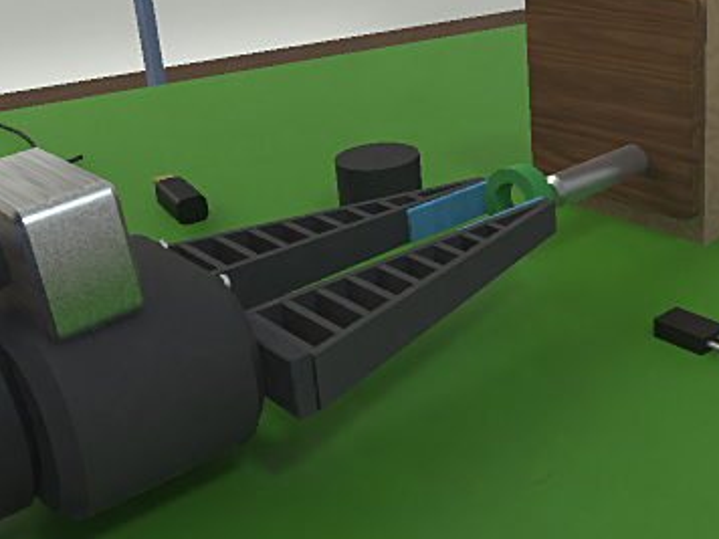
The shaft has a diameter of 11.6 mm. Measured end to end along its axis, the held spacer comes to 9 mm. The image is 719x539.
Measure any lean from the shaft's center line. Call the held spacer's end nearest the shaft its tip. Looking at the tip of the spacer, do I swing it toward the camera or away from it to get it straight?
Toward
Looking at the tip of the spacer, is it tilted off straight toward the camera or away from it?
Away
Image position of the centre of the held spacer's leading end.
[526, 196]
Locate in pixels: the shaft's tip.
[550, 193]
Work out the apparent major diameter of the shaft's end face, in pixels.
22 px
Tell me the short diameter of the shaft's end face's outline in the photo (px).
15 px
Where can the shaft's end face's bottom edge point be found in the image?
[554, 203]
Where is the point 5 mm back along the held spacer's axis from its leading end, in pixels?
[517, 199]
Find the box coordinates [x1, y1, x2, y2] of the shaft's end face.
[542, 182, 558, 204]
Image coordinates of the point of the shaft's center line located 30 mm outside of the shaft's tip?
[486, 219]
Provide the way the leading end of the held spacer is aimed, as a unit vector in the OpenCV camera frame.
[0.69, -0.20, 0.70]
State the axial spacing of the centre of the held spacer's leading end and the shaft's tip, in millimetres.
10.6 mm
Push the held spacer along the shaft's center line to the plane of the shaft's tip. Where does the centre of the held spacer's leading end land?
[548, 188]
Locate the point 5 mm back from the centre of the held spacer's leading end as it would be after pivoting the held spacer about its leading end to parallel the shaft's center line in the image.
[515, 200]
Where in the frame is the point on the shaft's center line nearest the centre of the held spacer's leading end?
[528, 202]
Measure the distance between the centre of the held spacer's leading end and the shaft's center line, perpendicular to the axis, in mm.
2.0 mm
